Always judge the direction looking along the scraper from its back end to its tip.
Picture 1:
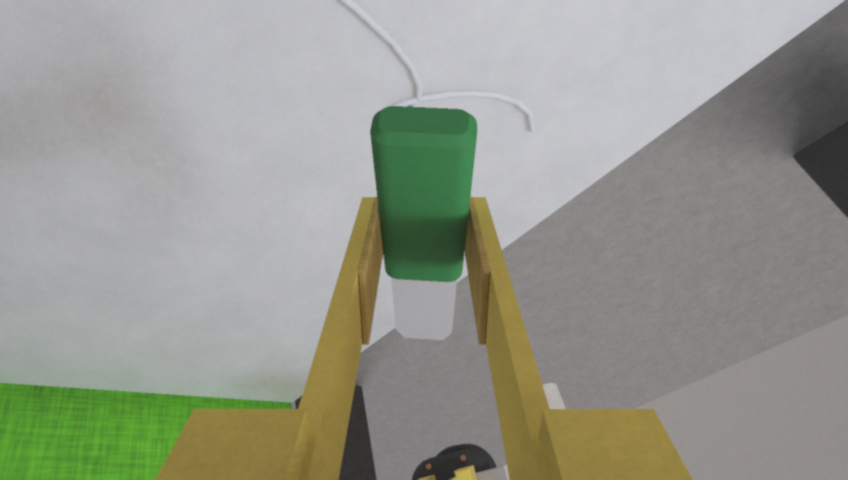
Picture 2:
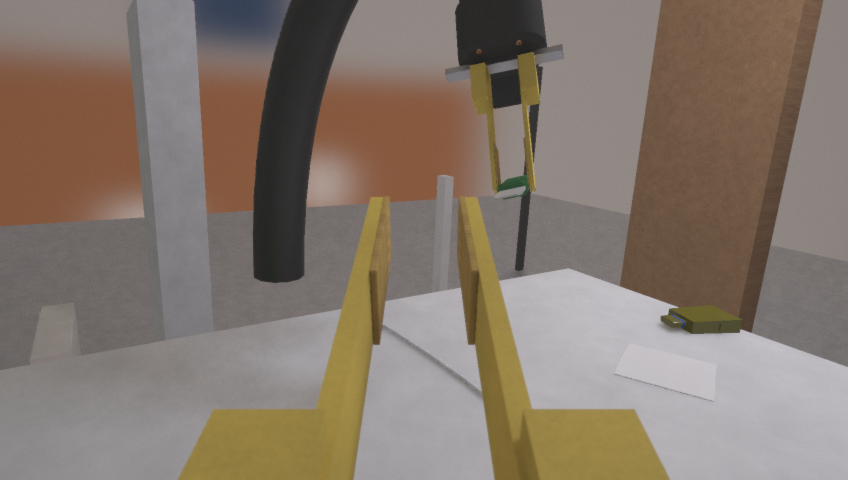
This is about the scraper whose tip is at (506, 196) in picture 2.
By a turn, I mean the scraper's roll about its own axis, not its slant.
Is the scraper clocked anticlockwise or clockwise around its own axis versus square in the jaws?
Clockwise
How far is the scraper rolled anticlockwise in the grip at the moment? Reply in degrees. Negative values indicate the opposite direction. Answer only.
-4
